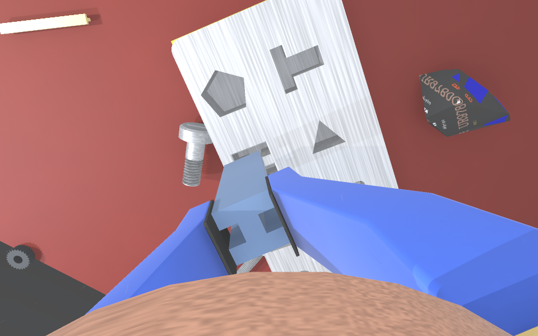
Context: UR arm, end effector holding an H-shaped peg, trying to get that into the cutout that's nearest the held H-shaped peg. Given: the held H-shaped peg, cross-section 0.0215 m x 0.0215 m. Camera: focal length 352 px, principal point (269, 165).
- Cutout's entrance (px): (255, 165)
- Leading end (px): (249, 174)
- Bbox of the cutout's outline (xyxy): [232, 143, 278, 186]
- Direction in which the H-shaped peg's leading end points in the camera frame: [-0.07, -0.20, 0.98]
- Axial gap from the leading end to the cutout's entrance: 16.5 mm
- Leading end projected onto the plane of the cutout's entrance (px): (250, 165)
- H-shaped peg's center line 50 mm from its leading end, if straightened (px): (243, 212)
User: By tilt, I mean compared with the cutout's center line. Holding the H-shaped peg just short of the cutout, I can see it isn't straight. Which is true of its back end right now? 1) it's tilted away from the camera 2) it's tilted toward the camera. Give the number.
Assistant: 2
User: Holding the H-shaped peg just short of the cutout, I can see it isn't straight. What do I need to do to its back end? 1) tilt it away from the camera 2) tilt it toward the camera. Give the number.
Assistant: 1
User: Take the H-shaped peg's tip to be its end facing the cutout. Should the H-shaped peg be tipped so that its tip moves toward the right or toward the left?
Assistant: Its tip should move toward the right.
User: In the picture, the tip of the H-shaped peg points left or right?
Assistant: left
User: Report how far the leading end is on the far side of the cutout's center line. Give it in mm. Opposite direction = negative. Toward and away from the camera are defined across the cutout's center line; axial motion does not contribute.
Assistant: 0.8
